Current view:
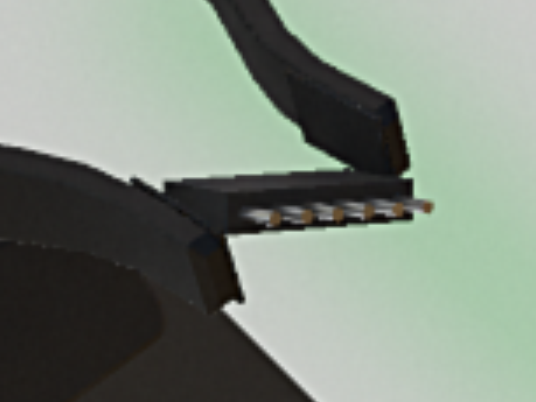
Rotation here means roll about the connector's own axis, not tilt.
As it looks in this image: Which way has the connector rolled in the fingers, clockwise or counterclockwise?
clockwise
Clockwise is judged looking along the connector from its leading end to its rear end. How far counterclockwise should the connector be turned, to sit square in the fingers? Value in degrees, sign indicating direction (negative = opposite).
29.2
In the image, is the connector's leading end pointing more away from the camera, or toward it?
toward
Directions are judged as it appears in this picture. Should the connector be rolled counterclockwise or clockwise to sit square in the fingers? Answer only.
counterclockwise
